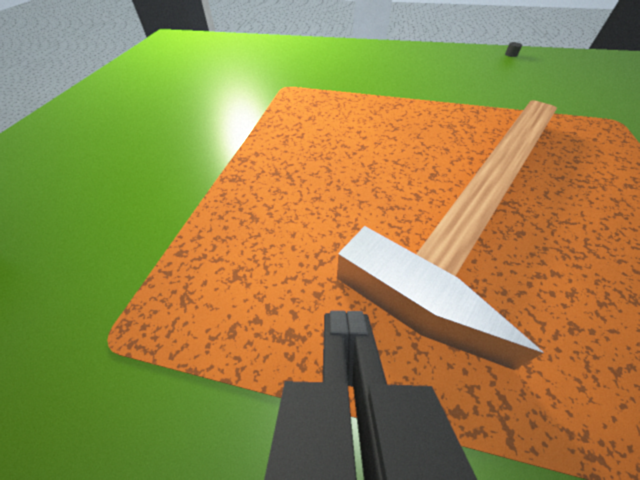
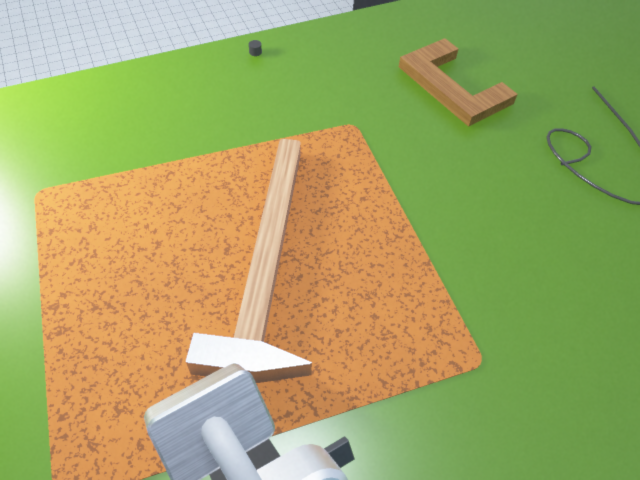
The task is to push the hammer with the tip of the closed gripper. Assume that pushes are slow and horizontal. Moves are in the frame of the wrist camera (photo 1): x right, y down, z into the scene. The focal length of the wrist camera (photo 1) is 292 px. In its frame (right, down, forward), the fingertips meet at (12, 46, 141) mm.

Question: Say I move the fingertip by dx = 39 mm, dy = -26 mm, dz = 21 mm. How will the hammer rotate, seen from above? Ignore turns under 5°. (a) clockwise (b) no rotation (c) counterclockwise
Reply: b
